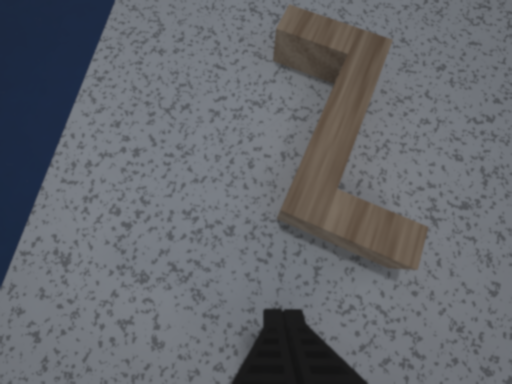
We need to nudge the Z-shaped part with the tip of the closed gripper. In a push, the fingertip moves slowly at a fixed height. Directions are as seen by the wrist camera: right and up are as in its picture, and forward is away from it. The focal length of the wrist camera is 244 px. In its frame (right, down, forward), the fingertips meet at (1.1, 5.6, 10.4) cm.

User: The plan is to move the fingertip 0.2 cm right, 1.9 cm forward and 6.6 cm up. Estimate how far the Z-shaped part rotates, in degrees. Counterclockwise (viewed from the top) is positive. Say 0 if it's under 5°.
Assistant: -10
